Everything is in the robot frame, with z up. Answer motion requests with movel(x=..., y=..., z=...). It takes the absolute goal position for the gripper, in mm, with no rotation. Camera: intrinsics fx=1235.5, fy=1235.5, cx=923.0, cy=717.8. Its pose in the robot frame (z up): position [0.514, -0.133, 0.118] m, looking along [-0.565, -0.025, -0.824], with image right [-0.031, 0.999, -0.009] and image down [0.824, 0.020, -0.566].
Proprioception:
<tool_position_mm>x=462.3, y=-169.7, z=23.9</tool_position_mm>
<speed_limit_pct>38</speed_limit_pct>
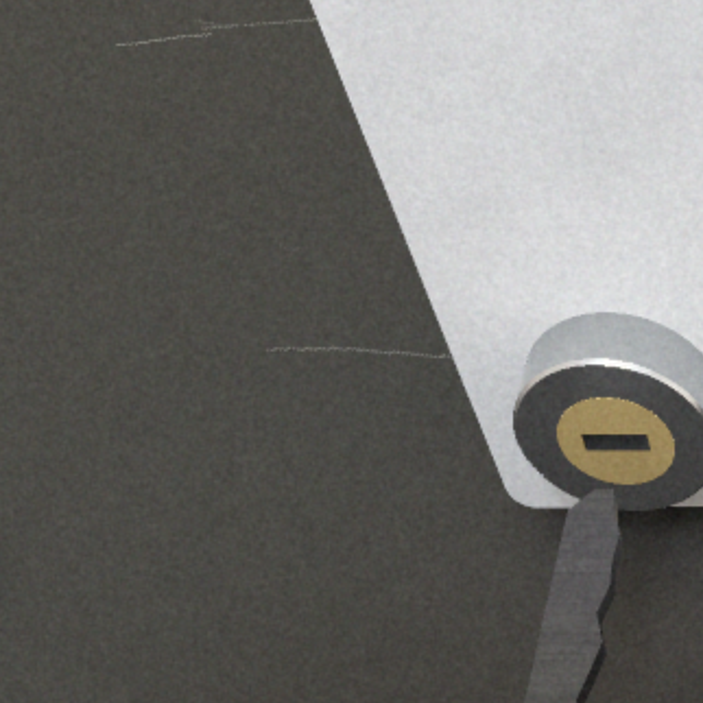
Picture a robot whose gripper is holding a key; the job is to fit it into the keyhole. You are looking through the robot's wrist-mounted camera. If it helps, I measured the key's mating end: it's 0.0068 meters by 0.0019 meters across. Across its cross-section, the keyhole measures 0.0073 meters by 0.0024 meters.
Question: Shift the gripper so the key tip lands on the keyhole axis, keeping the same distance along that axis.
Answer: movel(x=462.3, y=-169.7, z=24.0)
